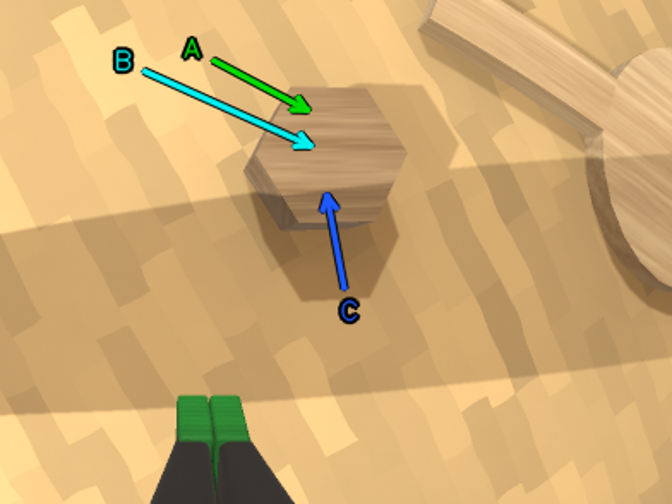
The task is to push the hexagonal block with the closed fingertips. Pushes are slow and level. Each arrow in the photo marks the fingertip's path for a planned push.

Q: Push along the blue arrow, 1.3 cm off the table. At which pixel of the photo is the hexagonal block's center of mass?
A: (322, 162)

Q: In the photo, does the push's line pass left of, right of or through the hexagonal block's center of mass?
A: Through it

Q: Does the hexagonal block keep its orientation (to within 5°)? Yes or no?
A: Yes
